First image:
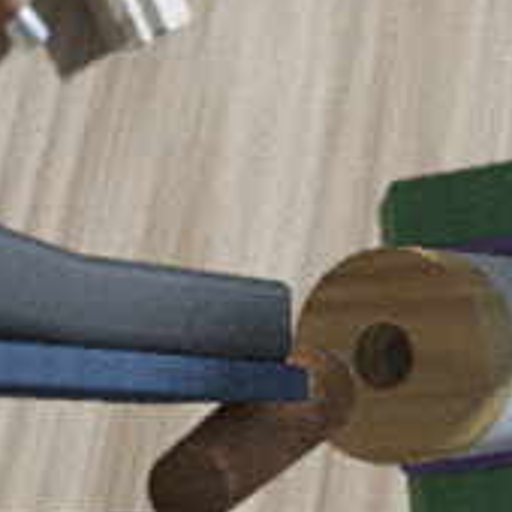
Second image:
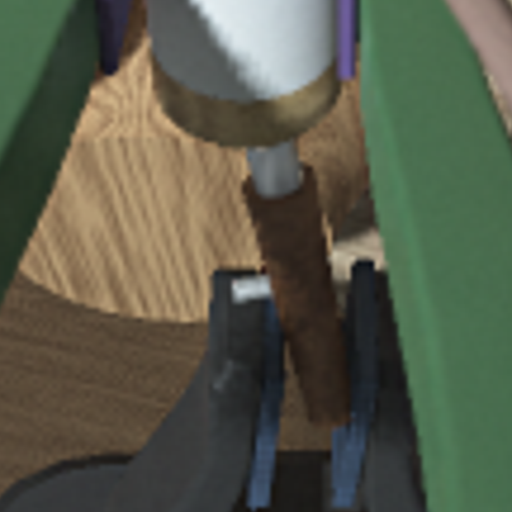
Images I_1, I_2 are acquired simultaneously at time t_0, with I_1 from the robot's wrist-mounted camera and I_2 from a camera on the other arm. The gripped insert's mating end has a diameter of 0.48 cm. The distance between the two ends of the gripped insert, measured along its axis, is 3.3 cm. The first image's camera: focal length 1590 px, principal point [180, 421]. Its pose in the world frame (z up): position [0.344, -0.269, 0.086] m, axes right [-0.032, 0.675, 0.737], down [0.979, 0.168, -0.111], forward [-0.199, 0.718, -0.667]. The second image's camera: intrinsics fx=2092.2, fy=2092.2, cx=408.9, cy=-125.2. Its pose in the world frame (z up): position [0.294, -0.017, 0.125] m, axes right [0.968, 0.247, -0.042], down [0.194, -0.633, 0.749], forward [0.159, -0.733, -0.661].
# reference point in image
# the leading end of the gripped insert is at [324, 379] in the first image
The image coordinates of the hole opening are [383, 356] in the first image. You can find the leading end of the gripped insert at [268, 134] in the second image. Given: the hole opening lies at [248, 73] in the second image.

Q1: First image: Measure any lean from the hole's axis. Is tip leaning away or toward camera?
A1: away
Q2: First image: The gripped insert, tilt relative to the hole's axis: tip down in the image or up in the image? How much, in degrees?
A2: Up, 10°
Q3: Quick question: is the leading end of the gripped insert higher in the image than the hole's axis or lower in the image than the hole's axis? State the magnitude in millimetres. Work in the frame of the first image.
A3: Lower, 1.6 mm
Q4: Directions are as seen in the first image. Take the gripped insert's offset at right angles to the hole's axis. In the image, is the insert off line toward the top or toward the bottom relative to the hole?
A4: Toward the bottom
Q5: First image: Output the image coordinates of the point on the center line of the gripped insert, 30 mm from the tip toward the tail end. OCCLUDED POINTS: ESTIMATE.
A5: [205, 475]
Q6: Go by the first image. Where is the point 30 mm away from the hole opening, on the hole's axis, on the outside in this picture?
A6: [148, 361]
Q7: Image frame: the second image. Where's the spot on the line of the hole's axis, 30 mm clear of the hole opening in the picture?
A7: [255, 270]
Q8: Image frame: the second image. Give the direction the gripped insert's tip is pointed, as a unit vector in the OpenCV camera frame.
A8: [-0.16, -0.89, -0.44]
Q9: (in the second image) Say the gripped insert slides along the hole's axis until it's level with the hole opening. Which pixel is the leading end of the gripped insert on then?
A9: [266, 72]
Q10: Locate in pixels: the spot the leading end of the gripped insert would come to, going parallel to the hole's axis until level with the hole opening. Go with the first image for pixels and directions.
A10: [383, 376]
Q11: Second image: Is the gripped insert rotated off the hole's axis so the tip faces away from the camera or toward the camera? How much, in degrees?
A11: Away, 18°
